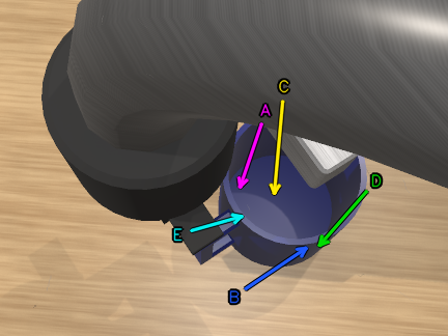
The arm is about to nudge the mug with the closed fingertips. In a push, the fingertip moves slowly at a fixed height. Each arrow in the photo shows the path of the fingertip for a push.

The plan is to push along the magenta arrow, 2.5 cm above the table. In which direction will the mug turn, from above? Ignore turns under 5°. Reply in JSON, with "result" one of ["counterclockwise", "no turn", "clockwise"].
{"result": "counterclockwise"}
